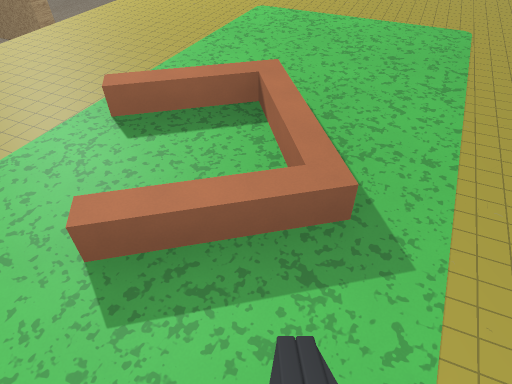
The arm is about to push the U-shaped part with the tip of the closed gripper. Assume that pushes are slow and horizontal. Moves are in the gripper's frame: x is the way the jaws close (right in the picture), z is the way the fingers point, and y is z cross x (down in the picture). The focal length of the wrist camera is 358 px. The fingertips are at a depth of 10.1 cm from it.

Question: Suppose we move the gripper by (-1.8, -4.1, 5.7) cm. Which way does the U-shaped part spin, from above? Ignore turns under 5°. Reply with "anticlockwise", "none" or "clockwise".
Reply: none

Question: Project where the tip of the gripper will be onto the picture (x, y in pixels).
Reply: (241, 184)

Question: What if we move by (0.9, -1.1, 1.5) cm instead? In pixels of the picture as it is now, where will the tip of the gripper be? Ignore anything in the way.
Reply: (317, 287)

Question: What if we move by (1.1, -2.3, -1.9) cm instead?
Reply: (352, 296)
